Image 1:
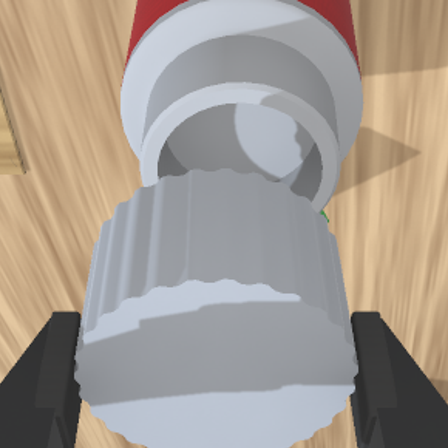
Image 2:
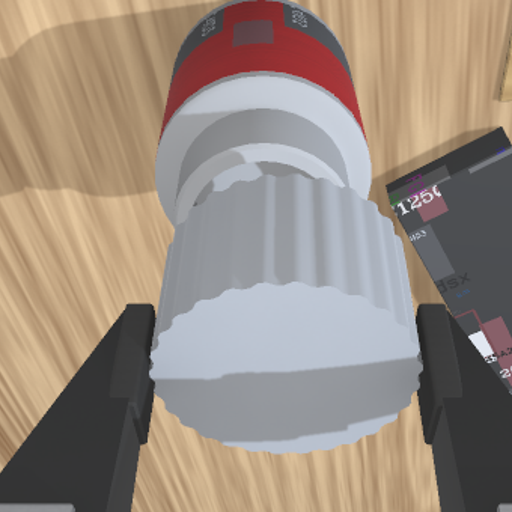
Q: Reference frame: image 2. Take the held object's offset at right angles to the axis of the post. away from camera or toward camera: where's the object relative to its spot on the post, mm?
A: toward camera, 5.4 mm
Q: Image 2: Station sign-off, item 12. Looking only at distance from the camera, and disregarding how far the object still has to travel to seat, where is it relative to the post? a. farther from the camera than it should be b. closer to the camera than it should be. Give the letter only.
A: b
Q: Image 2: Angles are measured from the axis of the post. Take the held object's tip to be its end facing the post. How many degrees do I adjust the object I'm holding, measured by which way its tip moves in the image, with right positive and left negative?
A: -2°
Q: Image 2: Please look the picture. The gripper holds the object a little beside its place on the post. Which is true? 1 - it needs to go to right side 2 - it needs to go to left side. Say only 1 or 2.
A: 2
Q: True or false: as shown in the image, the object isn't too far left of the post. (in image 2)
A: True
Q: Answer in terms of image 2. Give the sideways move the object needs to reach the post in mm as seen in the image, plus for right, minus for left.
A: -4.7 mm
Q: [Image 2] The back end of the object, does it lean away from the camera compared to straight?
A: Yes
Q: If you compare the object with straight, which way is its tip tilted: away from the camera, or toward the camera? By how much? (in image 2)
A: Toward the camera, 5 degrees
